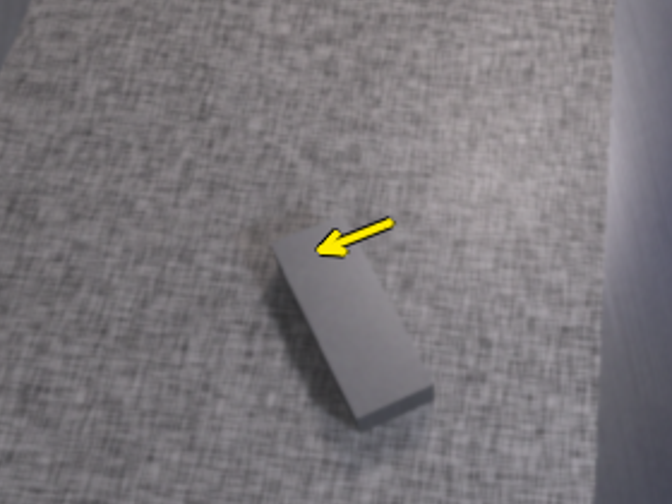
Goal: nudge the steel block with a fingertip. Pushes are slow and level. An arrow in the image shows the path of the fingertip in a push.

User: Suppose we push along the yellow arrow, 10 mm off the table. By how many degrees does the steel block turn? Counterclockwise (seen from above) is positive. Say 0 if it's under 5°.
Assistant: 27
